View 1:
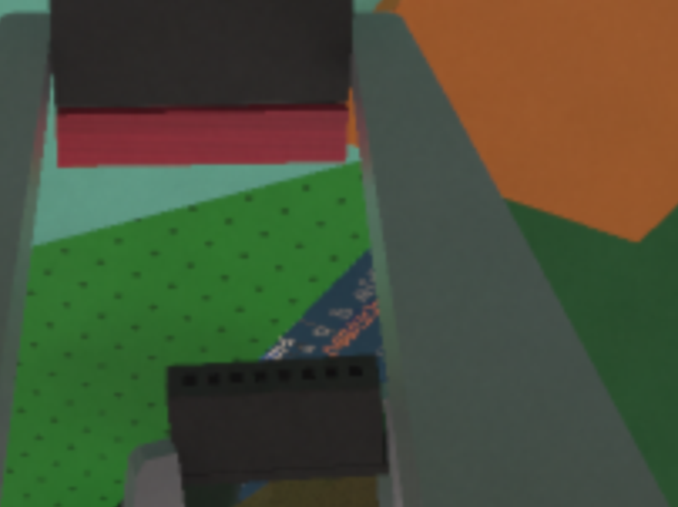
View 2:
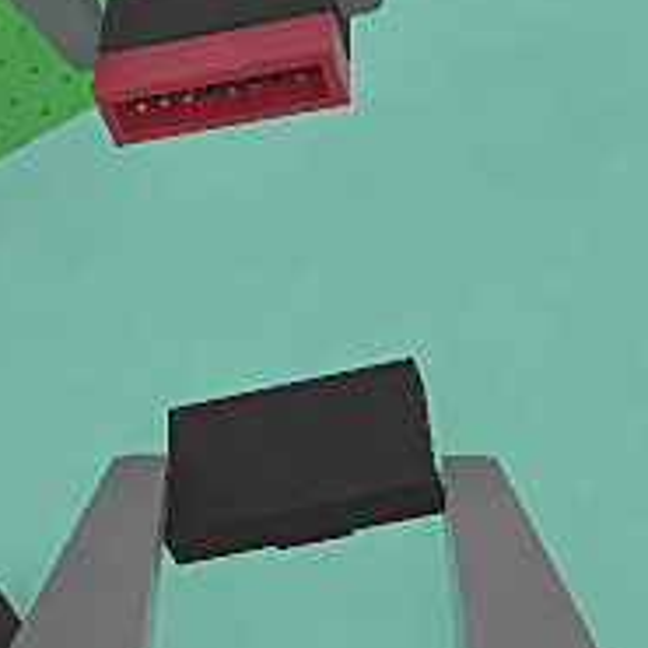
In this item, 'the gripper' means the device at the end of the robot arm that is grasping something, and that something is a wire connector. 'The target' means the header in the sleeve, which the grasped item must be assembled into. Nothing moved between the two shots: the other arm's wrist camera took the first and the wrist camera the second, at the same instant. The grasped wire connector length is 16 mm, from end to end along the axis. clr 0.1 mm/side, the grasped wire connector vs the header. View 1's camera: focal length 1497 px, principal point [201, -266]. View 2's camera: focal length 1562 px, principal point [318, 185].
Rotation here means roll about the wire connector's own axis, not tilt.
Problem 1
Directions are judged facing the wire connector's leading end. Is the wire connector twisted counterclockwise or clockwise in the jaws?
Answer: clockwise
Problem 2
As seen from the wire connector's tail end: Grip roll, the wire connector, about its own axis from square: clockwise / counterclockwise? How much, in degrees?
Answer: 16 degrees counterclockwise
